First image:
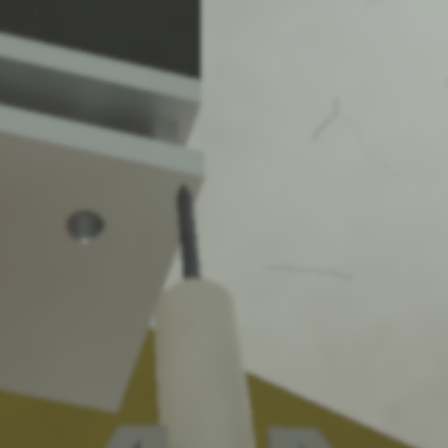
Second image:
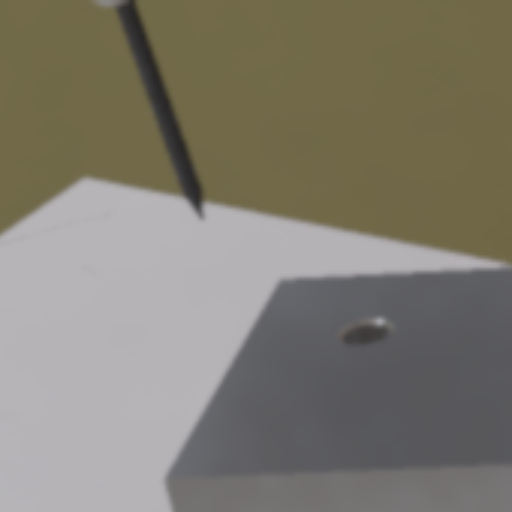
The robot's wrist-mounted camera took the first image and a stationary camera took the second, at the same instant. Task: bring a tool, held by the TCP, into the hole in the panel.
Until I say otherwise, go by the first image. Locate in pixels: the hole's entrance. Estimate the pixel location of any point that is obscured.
(85, 226)
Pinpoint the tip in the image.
(183, 183)
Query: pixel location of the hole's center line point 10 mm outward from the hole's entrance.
(82, 284)
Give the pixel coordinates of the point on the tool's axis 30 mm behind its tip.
(199, 358)
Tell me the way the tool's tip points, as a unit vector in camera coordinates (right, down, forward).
[-0.04, -0.40, 0.91]
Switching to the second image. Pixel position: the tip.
(202, 219)
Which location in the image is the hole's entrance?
(365, 332)
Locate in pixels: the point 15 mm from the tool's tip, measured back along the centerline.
(146, 62)
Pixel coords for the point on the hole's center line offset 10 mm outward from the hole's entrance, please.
(343, 227)
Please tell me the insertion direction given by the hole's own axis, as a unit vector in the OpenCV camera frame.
[0.12, 0.83, 0.54]
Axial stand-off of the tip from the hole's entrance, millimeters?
8.0 mm
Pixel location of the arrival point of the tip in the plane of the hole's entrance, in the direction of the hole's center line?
(222, 301)
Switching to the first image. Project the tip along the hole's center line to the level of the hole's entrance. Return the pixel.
(182, 140)
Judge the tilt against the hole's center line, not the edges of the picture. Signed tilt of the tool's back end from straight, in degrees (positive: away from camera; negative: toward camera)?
-6.3°
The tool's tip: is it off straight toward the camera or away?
Away, by 6.3°.
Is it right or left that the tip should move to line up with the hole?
left
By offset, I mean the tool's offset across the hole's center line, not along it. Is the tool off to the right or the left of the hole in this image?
The right
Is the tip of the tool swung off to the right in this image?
No.
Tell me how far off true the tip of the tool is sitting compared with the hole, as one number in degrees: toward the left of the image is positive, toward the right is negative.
1.8°
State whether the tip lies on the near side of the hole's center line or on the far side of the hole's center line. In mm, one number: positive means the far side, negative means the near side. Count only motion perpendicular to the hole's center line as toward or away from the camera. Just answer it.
-12.8
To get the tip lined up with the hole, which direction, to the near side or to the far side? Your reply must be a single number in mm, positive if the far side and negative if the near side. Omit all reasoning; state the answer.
12.8
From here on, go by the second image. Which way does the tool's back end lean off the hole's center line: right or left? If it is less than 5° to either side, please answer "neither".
left
